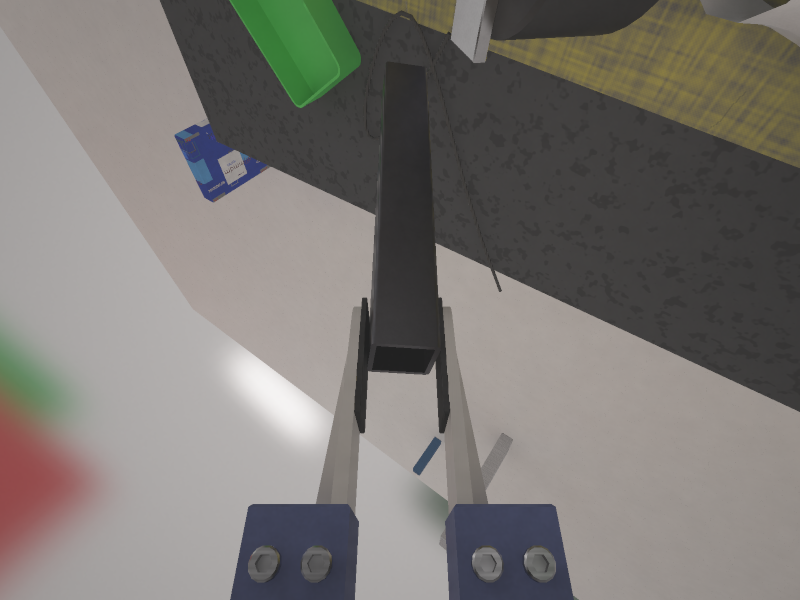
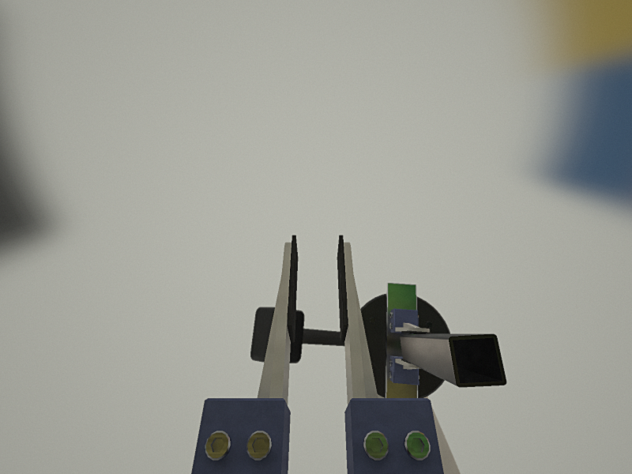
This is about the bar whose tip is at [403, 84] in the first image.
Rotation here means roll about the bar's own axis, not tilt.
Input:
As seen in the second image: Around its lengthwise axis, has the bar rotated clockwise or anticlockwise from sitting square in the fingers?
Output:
Anticlockwise
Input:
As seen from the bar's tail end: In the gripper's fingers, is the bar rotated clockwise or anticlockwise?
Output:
Clockwise
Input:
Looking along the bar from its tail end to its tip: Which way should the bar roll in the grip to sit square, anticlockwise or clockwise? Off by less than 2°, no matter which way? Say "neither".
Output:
Anticlockwise
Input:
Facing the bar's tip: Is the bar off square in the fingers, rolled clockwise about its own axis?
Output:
No
